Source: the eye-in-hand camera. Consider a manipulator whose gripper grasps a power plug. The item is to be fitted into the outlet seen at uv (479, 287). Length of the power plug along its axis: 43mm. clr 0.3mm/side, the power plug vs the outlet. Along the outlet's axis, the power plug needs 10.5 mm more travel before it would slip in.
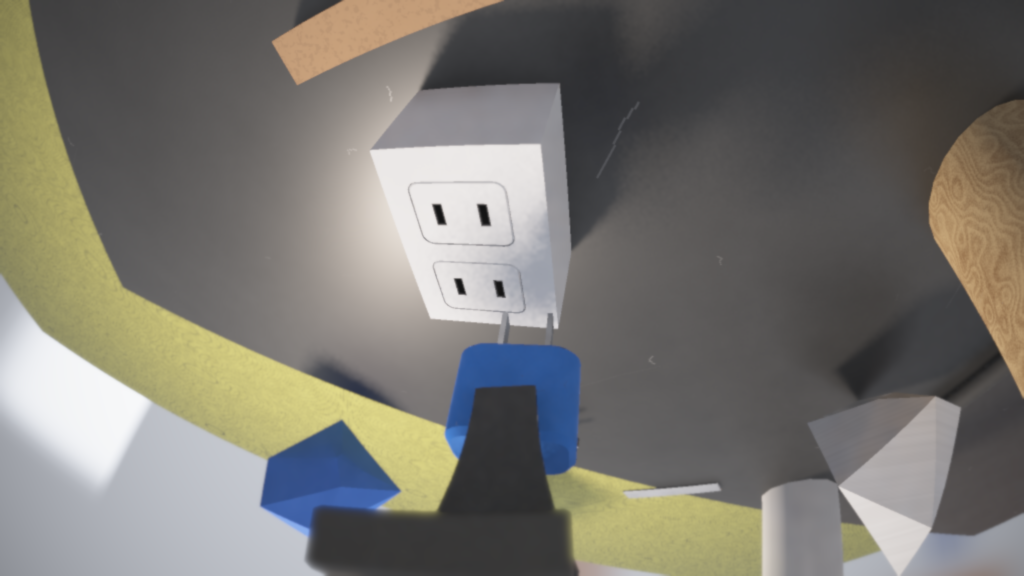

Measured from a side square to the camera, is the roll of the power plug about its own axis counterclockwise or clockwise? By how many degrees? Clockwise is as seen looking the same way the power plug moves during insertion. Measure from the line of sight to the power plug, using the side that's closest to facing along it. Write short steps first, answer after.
Across its tip, its midline runs from [504, 317] to [553, 319]
Square to the camera, that would run from [504, 315] to [553, 321]
So it's rolled about 9° counterclockwise
Final answer: Counterclockwise, 9°
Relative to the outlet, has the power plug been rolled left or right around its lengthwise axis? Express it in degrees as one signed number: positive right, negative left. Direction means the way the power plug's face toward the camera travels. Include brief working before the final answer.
Across its tip, its midline runs from [504, 317] to [553, 319]
Matched to the outlet, that would run from [504, 318] to [553, 318]
So it's rolled about 2° right
Final answer: 2
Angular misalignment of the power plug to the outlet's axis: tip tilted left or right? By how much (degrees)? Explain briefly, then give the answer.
Tip at [528, 318]
20 mm back along its center line: [521, 377]
If it were straight, that would be at [515, 377]
The difference has a component of 5.9 px right
At about 3.83 px/mm, that's 5.9 / 3.83 = 1.5 mm
Its rear end leans asin(1.5 / 20) = 4° that way, so its tip points left
Final answer: Left, 4°
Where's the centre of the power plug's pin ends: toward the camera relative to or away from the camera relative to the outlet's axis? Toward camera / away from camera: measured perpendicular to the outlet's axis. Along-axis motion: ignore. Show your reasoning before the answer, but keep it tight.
Tip at [528, 318], outlet at [479, 287]
Gap along the axis ≈ 10.5 mm
Pushed straight in, it lands at [534, 291]
Its miss has a component of 11.4 px toward the camera
Scale that way ≈ 2.16 px/mm
Offset = 11.4 / 2.16 = 5.3 mm
Final answer: Toward
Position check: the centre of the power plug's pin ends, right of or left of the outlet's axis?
Right
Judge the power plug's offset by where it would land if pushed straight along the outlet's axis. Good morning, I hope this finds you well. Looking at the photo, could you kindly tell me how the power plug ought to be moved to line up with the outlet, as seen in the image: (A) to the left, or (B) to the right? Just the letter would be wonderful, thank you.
A
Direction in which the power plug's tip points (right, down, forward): [0.12, -0.73, 0.67]
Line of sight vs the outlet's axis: 50°
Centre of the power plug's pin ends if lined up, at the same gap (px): [471, 313]
